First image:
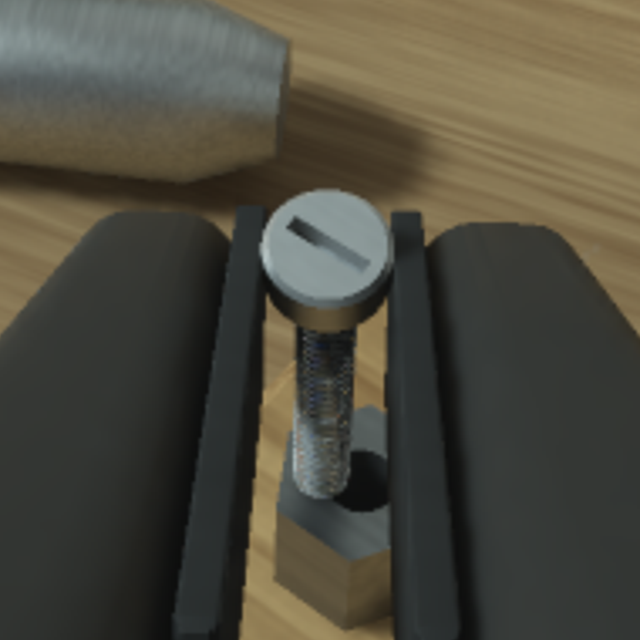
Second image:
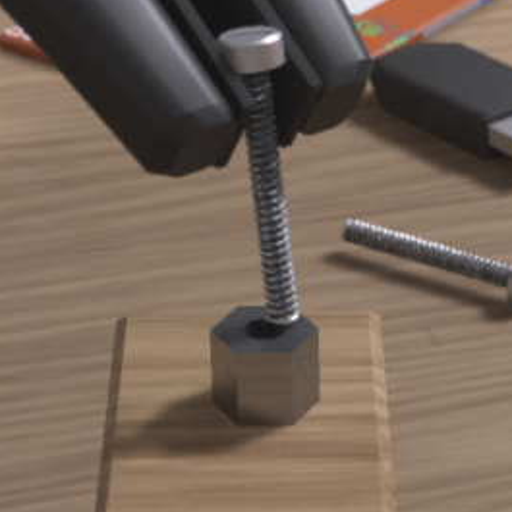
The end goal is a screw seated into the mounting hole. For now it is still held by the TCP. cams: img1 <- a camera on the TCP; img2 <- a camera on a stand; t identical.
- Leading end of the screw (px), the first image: [321, 474]
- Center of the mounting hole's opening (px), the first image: [361, 480]
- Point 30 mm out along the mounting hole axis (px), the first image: [390, 115]
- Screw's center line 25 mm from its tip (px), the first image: [327, 263]
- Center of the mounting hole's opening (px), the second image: [264, 329]
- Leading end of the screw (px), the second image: [283, 318]
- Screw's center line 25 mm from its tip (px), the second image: [251, 53]
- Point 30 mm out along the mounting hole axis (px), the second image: [255, 22]
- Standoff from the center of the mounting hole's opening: 0.4 mm
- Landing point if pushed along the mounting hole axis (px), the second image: [283, 322]
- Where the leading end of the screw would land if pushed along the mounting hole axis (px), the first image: [321, 477]
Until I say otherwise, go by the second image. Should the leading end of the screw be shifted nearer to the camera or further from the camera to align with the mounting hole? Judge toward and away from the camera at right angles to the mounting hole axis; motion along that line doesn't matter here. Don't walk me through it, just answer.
Nearer
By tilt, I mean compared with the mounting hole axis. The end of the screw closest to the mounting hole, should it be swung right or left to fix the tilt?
It should be swung left.
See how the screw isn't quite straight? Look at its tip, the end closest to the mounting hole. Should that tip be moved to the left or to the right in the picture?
Left
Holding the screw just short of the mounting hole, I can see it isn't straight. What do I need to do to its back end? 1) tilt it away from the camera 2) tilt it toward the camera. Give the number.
2
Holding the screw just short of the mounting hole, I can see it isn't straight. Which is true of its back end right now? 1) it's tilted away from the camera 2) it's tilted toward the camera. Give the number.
1
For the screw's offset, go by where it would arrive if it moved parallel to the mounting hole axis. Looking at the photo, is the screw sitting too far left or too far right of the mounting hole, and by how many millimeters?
Too far right, 1.8 mm
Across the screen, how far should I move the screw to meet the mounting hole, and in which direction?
1.8 mm to the left
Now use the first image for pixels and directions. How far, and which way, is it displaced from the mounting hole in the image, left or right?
2.1 mm left
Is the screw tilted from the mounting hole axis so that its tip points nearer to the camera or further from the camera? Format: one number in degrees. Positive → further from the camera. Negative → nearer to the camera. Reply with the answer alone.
10.1
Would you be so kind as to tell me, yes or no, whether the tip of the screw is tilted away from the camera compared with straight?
Yes
